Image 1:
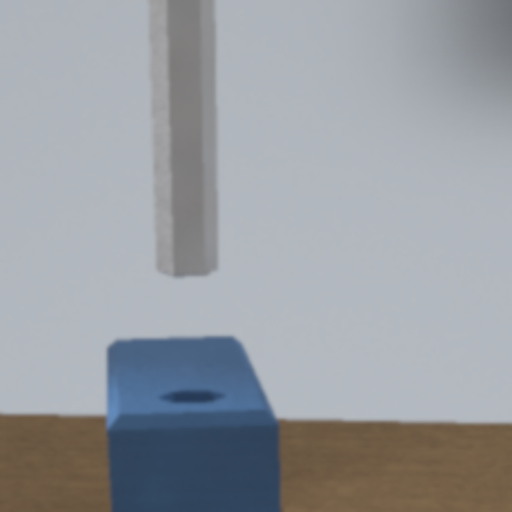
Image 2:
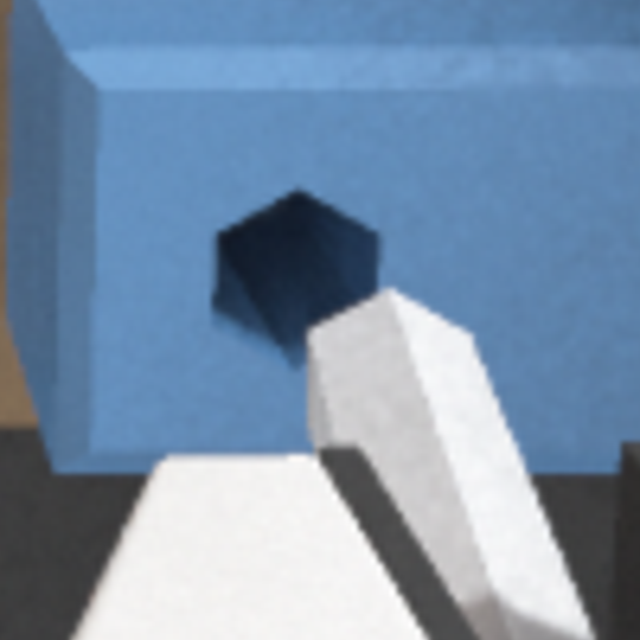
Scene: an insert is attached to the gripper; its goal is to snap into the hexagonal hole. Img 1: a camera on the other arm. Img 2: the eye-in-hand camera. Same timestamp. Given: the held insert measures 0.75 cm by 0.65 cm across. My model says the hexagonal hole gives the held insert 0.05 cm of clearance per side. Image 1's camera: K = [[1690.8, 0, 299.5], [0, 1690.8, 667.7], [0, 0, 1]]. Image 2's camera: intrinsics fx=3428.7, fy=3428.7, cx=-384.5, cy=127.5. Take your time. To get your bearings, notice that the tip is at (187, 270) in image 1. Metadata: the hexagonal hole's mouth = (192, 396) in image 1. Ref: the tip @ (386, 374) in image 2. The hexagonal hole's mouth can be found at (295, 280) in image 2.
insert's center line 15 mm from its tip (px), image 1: (184, 142)
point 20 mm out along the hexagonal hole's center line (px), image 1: (186, 230)
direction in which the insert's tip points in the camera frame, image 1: [-0.01, 0.90, 0.44]
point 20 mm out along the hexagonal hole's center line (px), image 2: (378, 407)
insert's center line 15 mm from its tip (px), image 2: (423, 491)
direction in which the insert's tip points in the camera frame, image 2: [0.12, -0.22, 0.97]
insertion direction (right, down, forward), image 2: [0.03, -0.21, 0.98]
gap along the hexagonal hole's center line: 15.1 mm
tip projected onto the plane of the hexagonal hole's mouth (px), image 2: (323, 281)
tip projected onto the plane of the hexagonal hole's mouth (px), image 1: (191, 394)
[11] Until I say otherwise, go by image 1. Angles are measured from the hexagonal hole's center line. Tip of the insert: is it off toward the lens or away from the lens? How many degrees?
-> Away from the lens, 6°
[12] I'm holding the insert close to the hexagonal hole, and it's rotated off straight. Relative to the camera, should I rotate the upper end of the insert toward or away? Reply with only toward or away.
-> away
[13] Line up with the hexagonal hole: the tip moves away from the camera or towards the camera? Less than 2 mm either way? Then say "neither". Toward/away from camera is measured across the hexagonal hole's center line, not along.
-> neither
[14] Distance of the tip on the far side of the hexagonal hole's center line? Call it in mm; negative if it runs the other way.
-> 1.3
